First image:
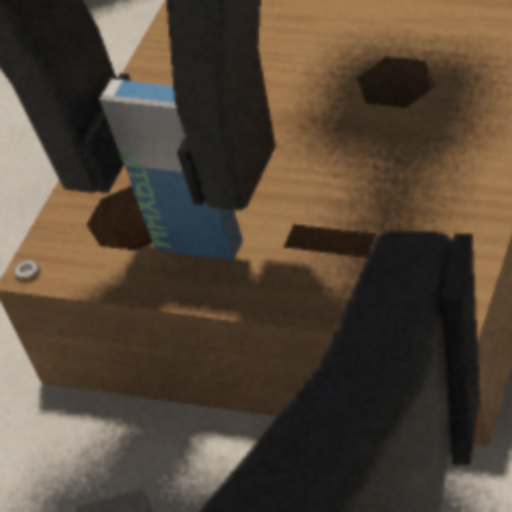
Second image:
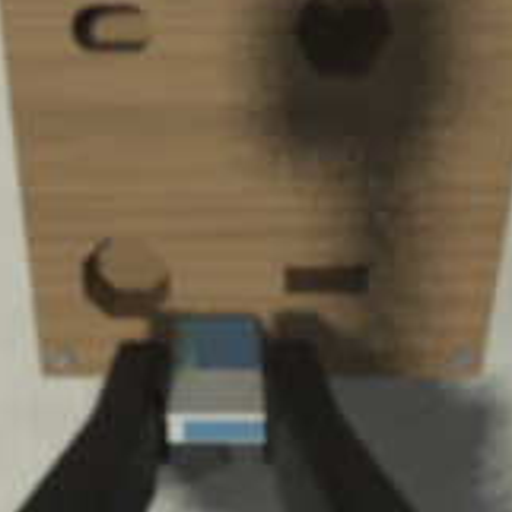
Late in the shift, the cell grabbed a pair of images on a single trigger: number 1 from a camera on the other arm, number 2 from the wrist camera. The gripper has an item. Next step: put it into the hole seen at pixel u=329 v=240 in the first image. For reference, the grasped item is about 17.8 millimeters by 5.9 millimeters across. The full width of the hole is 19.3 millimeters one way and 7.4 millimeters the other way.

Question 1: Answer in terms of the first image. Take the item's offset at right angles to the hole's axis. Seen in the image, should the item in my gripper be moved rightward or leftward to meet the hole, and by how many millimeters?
Rightward, 26.9 mm
